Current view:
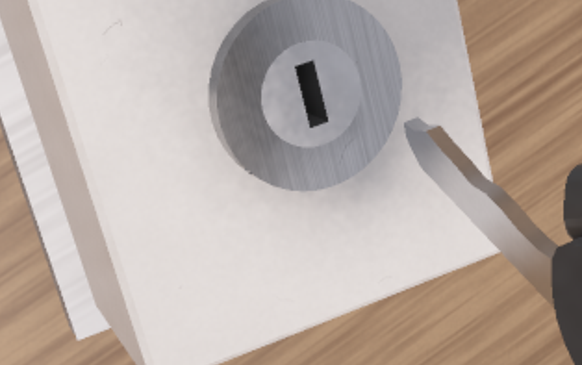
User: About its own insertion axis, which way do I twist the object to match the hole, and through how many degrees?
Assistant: Clockwise, through 4 degrees.

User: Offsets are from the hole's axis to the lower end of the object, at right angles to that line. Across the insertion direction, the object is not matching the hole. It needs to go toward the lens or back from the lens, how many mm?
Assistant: Toward the lens, 9.5 mm.

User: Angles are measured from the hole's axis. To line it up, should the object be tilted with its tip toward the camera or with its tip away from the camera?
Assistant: Tilt it 8° with its tip away from the camera.

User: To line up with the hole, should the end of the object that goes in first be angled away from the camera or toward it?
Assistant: away

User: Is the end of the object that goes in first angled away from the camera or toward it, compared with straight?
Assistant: toward

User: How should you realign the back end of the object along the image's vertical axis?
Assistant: Tilt it up

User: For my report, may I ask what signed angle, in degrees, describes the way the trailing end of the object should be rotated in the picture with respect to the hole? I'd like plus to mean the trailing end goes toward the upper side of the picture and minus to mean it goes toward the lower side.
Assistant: +15°
